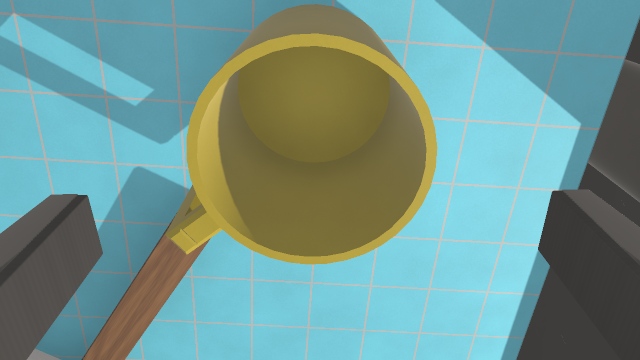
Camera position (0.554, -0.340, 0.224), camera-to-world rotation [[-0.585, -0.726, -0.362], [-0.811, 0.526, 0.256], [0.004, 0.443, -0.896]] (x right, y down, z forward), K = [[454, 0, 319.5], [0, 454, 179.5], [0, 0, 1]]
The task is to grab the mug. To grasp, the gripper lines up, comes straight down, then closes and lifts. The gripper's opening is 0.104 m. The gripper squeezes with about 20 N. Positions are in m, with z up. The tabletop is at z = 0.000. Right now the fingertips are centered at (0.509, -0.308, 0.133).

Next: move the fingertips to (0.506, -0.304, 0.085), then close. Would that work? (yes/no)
yes
